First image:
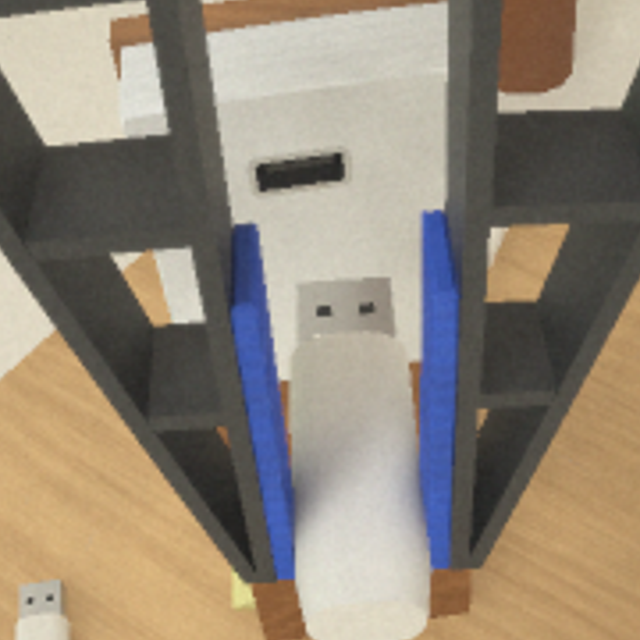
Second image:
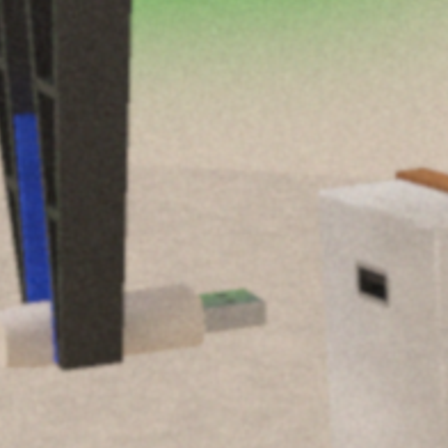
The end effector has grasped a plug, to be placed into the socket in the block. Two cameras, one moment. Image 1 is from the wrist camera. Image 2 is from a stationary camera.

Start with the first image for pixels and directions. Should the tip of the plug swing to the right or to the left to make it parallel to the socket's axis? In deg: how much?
Left, 5 degrees

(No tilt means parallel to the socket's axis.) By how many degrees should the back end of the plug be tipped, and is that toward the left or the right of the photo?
5°, toward the right.

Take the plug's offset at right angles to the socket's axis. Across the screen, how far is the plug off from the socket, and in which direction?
3 mm to the right

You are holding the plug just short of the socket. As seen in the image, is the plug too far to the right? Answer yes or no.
Yes

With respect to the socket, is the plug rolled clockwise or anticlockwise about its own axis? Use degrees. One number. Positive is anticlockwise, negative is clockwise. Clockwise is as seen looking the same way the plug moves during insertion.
-2

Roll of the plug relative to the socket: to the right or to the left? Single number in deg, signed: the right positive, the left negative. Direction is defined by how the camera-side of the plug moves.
2
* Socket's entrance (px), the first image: (300,172)
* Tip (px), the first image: (343,290)
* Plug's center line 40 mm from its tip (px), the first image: (361,554)
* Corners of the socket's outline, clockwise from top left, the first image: (254,164), (342,152), (345,179), (258,192)
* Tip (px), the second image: (256,306)
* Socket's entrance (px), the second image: (372,283)
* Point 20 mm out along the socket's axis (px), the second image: (275,298)
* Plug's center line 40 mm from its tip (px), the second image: (45,334)
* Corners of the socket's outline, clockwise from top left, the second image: (357,265), (386,275), (387,302), (358,291)
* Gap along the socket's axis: 25 mm
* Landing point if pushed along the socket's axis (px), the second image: (379,287)
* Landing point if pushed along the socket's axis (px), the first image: (321,170)
